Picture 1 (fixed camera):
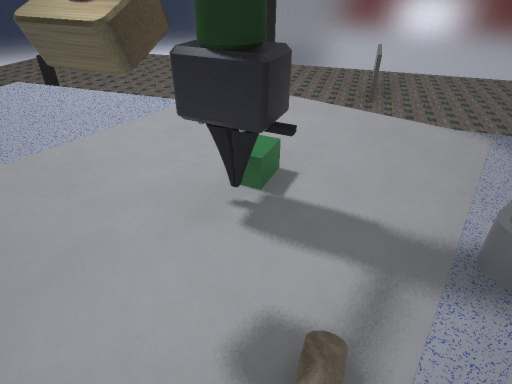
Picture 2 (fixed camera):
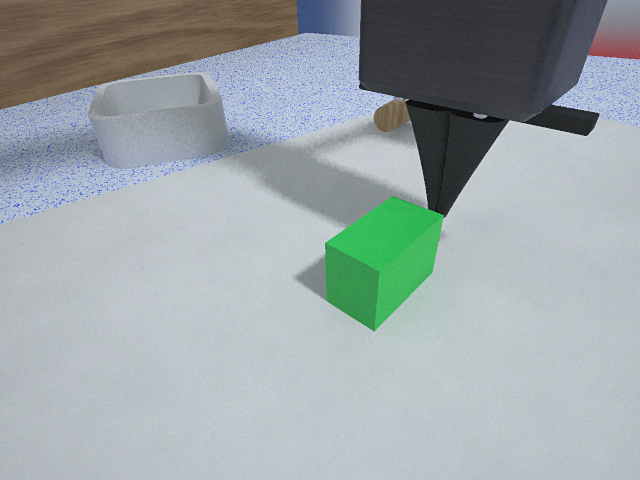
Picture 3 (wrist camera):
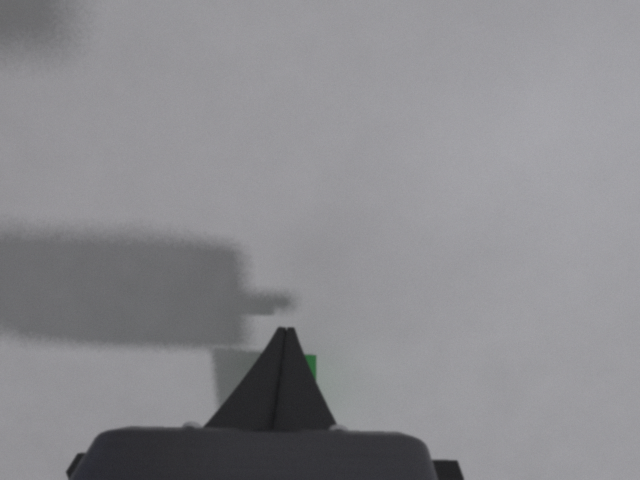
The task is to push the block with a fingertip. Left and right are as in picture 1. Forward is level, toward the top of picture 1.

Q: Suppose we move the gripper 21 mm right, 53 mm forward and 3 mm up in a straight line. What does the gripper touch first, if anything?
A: The block
